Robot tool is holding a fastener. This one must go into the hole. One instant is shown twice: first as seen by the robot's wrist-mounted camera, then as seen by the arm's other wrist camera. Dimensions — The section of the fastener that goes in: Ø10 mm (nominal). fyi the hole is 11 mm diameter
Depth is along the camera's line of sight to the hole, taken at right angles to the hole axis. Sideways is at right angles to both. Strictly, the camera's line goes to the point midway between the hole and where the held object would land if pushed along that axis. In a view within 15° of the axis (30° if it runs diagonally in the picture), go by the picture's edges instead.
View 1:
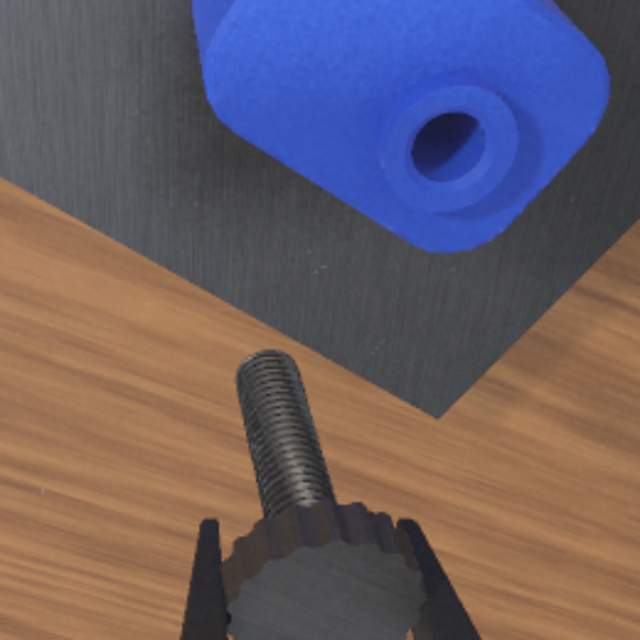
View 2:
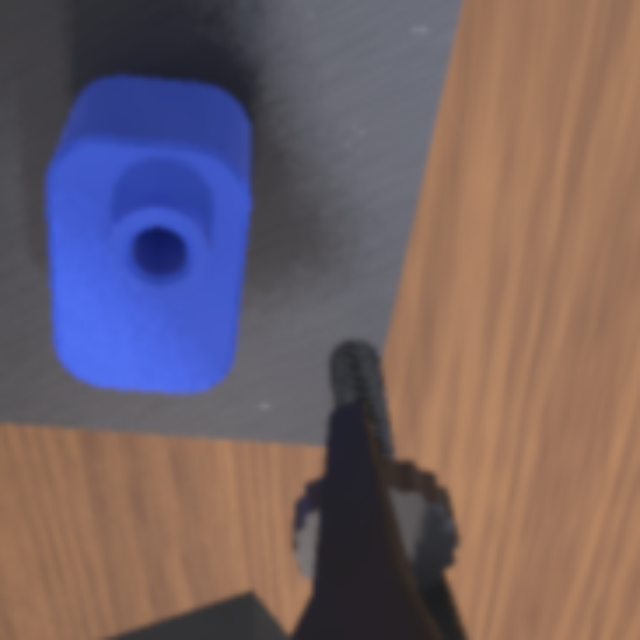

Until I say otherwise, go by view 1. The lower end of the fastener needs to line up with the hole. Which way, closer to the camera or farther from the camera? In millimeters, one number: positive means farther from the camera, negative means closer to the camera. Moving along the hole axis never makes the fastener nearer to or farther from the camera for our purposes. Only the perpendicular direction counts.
-14.9
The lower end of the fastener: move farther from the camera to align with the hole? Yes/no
no
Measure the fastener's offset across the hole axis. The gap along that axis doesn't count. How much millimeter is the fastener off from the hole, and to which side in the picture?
35.7 mm to the left
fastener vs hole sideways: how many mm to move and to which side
35.7 mm, right
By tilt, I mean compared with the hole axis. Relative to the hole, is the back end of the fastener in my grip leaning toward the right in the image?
Yes
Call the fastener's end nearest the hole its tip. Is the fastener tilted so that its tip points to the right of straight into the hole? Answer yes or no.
no
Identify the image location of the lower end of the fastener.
(266, 375)
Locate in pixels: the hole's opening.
(450, 151)
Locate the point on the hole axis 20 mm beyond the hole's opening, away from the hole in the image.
(484, 215)
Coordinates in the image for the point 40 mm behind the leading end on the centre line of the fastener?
(313, 562)
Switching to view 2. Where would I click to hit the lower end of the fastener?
(354, 360)
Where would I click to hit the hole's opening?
(158, 255)
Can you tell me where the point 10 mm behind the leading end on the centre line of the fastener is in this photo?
(357, 392)
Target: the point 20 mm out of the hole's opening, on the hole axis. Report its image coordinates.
(149, 312)
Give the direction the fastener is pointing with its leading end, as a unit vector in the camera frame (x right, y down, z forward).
[0.01, -0.61, 0.79]
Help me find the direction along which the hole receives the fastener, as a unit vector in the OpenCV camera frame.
[-0.01, -0.64, 0.77]
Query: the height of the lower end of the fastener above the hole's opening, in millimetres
17.7 mm
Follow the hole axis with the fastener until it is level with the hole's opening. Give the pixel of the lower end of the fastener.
(346, 307)
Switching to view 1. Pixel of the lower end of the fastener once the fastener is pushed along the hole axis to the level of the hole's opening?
(255, 312)
